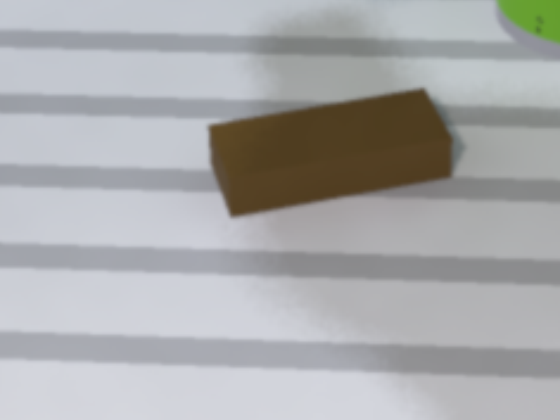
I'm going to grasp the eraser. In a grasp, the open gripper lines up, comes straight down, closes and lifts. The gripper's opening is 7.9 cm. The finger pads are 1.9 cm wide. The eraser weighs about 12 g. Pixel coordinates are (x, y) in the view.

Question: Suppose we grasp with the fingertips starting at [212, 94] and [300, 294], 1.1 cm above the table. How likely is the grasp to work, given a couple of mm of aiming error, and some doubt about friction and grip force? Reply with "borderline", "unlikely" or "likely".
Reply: borderline
